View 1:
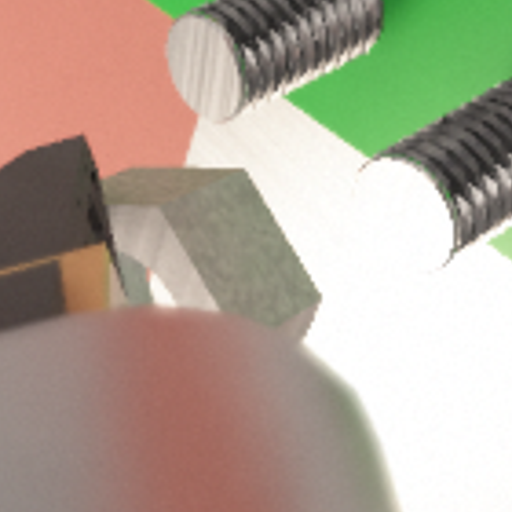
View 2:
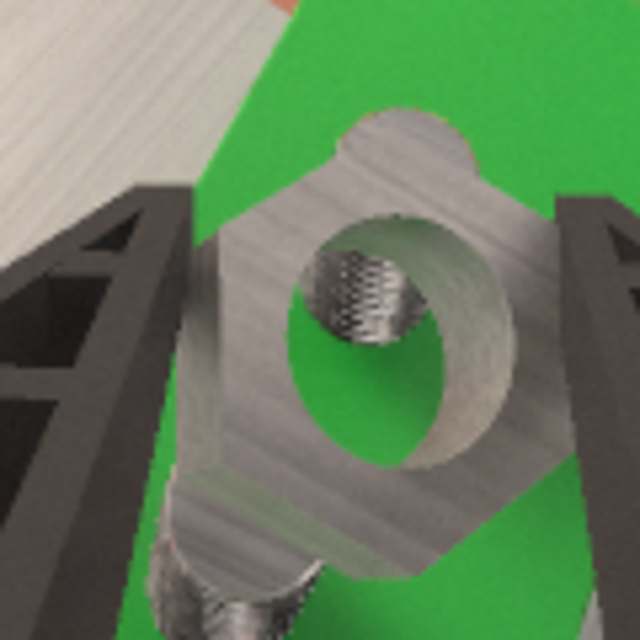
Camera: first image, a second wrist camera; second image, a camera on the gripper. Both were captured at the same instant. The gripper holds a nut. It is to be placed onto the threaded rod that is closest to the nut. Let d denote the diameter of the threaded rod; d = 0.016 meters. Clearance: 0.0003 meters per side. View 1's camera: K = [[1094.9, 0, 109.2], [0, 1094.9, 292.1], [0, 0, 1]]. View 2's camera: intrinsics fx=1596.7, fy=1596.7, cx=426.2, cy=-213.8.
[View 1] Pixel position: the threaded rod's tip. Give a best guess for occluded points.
x=401, y=216
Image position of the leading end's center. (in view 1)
x=206, y=283
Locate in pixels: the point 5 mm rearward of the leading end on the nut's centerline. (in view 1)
x=176, y=299
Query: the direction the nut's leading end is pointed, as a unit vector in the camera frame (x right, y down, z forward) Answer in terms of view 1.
[0.67, -0.34, 0.66]
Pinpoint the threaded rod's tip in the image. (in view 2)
x=253, y=504
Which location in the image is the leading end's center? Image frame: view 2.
x=343, y=362
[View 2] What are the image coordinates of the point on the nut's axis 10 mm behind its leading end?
x=386, y=344
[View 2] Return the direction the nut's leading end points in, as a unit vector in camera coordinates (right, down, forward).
[-0.35, 0.43, 0.83]
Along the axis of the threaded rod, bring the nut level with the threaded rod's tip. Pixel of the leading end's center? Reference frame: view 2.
x=298, y=470
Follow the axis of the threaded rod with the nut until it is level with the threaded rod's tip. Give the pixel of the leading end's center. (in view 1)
x=378, y=181
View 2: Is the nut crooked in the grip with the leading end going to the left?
Yes
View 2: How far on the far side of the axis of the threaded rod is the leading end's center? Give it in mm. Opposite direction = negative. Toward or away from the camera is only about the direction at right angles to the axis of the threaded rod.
4.1
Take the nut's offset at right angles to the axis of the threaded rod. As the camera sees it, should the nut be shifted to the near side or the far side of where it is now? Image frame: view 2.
the near side
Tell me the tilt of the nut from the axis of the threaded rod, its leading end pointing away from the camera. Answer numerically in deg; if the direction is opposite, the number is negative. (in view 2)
8
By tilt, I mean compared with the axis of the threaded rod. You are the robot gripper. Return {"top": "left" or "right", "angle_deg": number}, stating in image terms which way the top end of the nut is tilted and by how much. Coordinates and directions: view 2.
{"top": "right", "angle_deg": 13}
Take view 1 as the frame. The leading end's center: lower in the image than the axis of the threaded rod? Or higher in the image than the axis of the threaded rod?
Higher
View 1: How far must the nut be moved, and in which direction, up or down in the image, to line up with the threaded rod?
4.9 mm down
